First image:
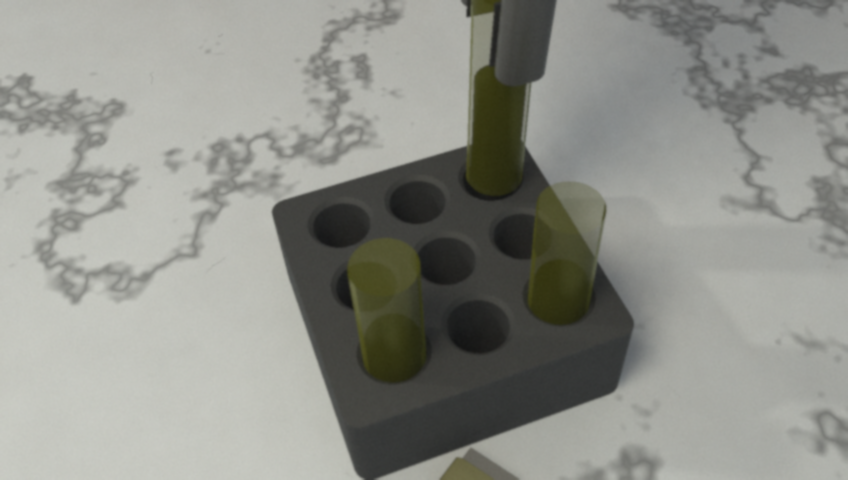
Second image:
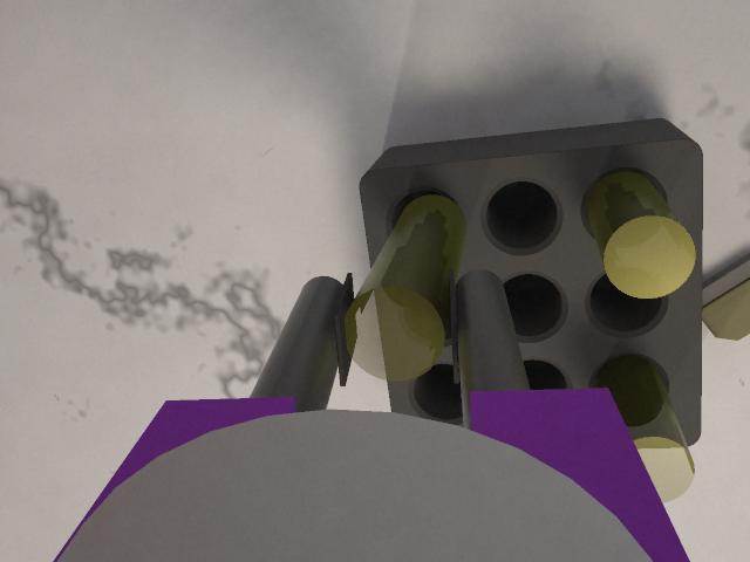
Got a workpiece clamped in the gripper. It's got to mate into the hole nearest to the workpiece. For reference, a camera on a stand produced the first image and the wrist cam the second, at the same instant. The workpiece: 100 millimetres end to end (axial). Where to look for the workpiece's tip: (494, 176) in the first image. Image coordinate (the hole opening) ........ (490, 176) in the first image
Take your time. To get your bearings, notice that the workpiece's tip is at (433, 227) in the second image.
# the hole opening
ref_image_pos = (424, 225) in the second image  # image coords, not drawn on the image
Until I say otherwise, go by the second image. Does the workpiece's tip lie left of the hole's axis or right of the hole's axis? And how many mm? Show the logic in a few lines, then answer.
Tip at (433, 227), hole at (424, 225)
Gap along the axis ≈ 4.0 mm
Pushed straight in, it lands at (434, 224)
Its miss has a component of 8.6 px right
Scale that way ≈ 2.72 px/mm
Offset = 8.6 / 2.72 = 3.2 mm
So: right, 3.2 mm

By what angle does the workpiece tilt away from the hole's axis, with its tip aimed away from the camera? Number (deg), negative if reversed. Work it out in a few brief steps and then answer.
If it were straight, the workpiece would be seen about 17° from end-on
It's seen about 16° from end-on
Its back end leans 17 - 16 = 1° towards the camera, so its tip points away from the camera
So: 1

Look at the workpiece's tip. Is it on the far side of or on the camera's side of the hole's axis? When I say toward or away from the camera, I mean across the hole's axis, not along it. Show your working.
The second image: tip at (433, 227), hole at (424, 225)
The first image: tip at (494, 176), hole at (490, 176)
Let g be the gap along the axis, d the offset away from the second image's camera, and s the offset to the right in the second image
s ≈ 3.2 mm
In the second image it looks -0.4 mm out along the axis: 0.29 g + 0.96 d - 0.02 s = -0.4
In the first image it looks 0.3 mm out along the axis: 0.68 g + 0.04 d - 0.74 s = 0.3
Solving: g = 4.0 mm, d = -1.6 mm
So: camera's side
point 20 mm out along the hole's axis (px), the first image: (491, 145)
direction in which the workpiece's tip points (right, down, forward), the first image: [0.02, 0.62, 0.78]
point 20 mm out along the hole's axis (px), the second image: (418, 241)
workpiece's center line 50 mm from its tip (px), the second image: (417, 270)
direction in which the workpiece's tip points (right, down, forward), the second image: [0.16, -0.33, 0.93]
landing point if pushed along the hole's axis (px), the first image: (493, 182)

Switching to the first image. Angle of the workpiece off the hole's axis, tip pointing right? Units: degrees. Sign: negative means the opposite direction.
-1

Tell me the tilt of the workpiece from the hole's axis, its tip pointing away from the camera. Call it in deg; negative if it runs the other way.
0
